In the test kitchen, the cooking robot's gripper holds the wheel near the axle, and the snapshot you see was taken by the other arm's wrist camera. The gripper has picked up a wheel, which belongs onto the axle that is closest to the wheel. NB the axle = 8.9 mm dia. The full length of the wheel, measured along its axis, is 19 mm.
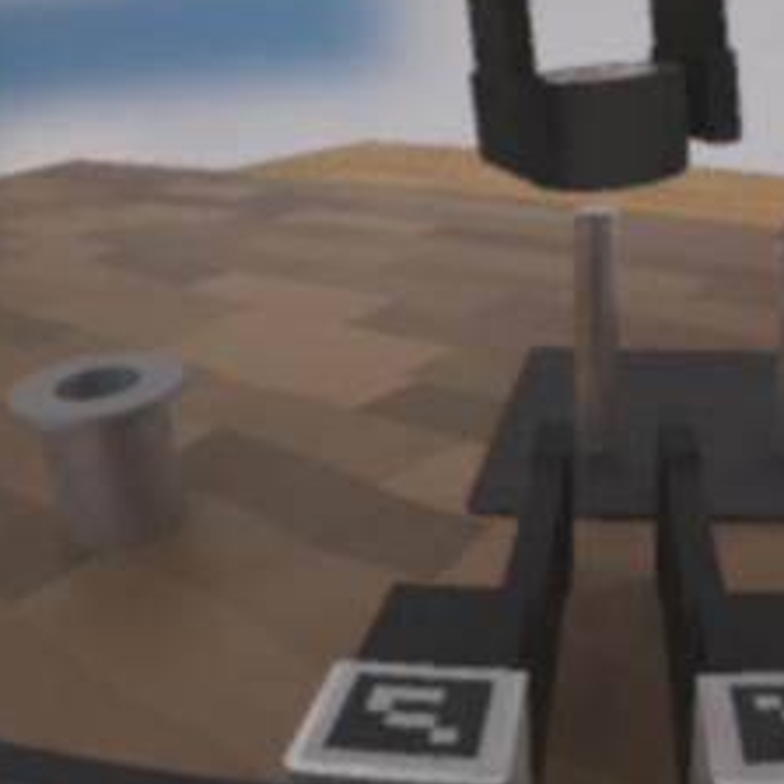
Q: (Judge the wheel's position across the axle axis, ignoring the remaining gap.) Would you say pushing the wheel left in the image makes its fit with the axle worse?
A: No
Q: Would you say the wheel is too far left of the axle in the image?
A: No
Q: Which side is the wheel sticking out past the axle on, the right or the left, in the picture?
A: right
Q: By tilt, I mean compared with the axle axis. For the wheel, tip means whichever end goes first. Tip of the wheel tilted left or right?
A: Right
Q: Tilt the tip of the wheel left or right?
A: Left
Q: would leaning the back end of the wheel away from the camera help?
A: yes
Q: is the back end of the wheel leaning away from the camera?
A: no
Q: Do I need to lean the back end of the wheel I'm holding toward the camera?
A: No.
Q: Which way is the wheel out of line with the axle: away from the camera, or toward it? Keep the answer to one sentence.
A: It is out of line toward the camera.
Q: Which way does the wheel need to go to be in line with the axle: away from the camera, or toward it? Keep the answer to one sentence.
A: It needs to go away from the camera.
